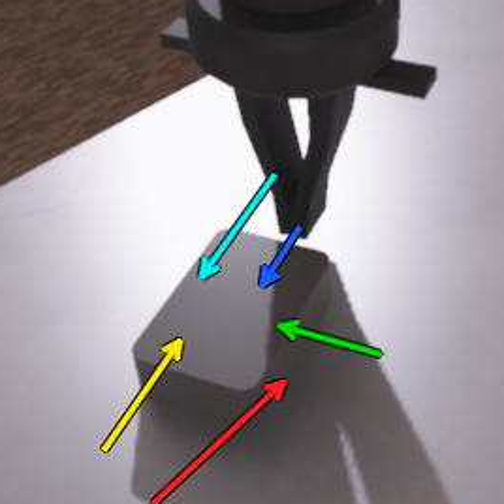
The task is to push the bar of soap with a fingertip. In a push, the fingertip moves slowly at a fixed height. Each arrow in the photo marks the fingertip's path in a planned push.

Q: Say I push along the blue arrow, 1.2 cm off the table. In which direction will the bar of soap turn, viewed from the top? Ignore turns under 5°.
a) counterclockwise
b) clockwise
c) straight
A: c
